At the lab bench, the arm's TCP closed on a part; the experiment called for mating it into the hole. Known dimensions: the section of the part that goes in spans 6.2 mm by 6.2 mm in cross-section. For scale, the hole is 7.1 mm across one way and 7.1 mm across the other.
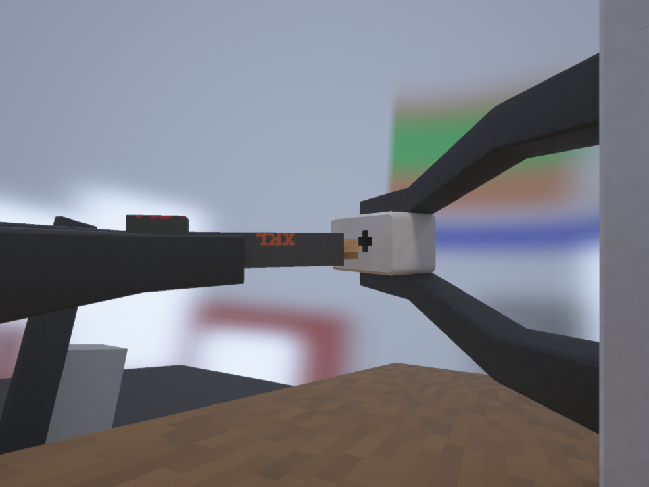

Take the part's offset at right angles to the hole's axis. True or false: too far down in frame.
True

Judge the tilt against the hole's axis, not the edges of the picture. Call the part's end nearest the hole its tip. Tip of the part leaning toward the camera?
Yes

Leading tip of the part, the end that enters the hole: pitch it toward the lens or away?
Away

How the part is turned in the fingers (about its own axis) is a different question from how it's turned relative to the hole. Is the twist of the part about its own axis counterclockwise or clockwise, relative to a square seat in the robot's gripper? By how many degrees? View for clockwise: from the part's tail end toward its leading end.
3 degrees counterclockwise

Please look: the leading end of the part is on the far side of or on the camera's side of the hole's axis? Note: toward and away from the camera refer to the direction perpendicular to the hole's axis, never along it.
camera's side

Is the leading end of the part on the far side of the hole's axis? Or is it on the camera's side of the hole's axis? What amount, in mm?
2.5 mm to the camera's side

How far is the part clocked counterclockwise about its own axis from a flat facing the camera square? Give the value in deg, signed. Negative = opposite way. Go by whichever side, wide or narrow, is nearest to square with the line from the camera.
-1
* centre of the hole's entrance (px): [365, 241]
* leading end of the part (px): [356, 248]
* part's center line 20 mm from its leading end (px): [293, 249]
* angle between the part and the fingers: 20 degrees
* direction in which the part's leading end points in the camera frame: [0.95, 0.00, 0.30]
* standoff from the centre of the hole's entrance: 5.5 mm
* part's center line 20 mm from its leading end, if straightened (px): [300, 249]
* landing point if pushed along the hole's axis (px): [370, 248]
